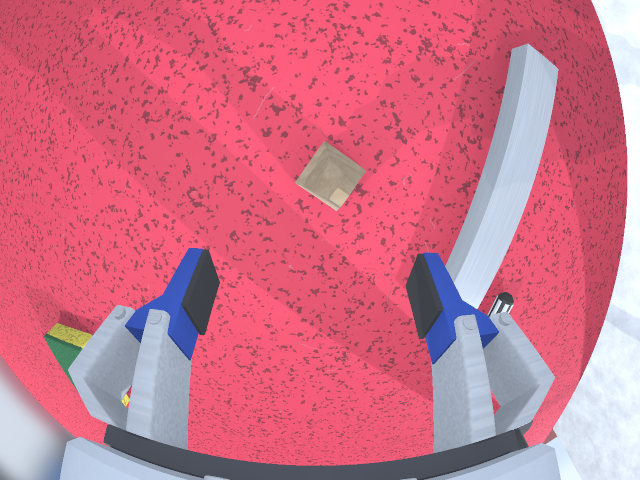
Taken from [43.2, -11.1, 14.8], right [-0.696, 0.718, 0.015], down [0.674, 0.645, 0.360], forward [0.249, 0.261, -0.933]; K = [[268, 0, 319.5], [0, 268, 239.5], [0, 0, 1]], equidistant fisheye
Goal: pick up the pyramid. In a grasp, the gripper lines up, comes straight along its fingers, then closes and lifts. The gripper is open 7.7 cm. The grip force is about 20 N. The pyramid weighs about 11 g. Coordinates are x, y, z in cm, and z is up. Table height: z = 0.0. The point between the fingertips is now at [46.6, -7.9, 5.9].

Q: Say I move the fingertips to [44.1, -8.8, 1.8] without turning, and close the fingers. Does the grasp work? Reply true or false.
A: true
